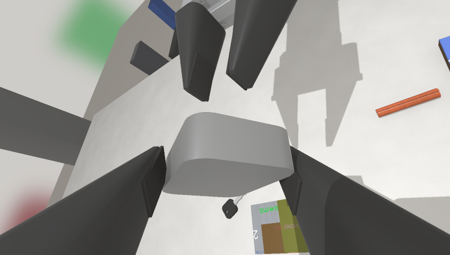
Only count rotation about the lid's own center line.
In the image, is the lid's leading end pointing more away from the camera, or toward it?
Away

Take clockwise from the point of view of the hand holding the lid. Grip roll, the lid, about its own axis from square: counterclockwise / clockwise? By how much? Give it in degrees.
Clockwise, 22°
